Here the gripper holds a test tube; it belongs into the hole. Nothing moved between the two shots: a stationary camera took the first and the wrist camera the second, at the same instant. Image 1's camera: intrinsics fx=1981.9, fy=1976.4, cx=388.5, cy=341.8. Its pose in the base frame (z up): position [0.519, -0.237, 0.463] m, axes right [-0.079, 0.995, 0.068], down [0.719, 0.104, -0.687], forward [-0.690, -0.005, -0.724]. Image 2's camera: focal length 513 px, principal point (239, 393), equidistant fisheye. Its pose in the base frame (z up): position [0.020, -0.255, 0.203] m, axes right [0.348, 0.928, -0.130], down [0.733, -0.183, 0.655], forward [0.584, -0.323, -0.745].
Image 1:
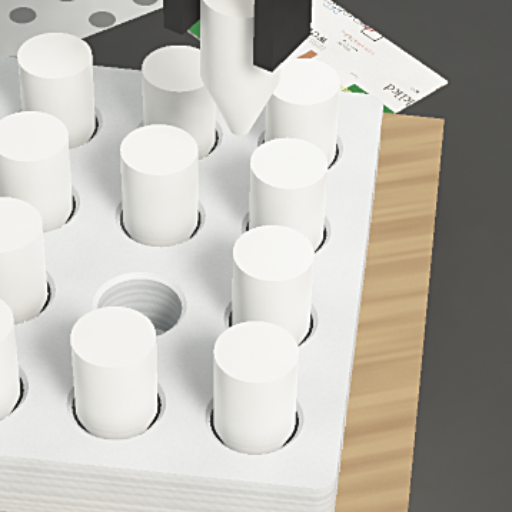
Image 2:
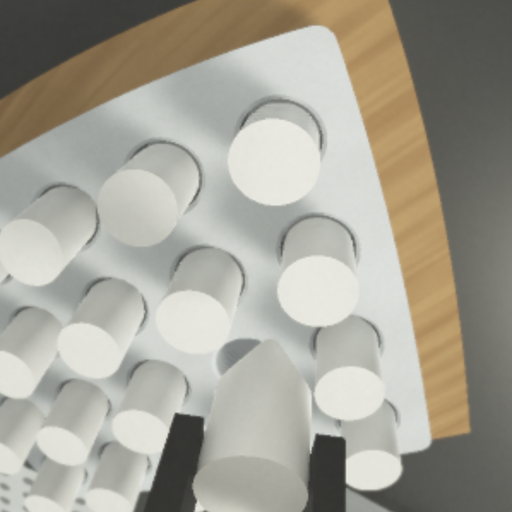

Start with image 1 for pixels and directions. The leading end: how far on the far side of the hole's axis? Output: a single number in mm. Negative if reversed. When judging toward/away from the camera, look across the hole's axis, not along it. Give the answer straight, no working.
29

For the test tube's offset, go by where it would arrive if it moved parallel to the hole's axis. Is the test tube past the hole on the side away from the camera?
Yes

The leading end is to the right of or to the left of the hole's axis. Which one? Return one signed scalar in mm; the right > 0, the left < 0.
29

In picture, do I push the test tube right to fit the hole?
No

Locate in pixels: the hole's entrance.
(139, 305)

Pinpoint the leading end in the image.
(239, 129)

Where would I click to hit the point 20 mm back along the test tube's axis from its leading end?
(240, 73)

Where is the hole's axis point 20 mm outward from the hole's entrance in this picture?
(137, 255)

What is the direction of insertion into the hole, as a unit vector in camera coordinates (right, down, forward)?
[-0.07, 0.69, 0.72]

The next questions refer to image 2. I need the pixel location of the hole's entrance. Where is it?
(247, 366)

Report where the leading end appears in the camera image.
(270, 347)

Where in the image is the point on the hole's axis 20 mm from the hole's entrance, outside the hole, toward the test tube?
(240, 402)

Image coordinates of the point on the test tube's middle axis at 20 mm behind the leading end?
(263, 398)

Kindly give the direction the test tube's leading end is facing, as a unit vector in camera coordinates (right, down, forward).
[0.13, -0.66, 0.74]

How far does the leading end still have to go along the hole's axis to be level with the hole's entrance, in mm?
41 mm

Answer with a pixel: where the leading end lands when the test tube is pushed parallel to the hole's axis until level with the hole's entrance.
(280, 274)

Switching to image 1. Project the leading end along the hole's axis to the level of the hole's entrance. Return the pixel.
(237, 234)
